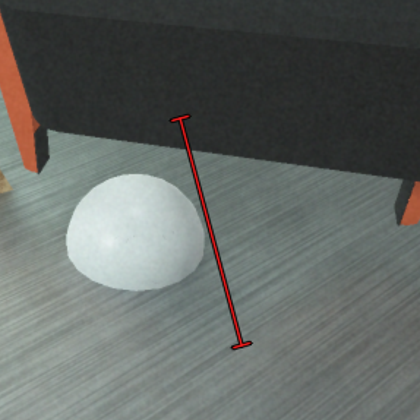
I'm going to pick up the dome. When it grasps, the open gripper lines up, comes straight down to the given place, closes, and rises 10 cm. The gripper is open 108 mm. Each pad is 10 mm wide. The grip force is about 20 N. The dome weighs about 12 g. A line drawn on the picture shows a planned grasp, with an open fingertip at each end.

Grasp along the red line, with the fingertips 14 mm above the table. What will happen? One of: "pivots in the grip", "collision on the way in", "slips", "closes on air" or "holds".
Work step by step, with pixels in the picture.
Open fingertips: (180, 118) and (241, 345)
Way in: clear.
The fingers overlap it by 1 mm from their tips.
They meet a corner or a slope.
That's too steep for friction to hold.
Answer: slips
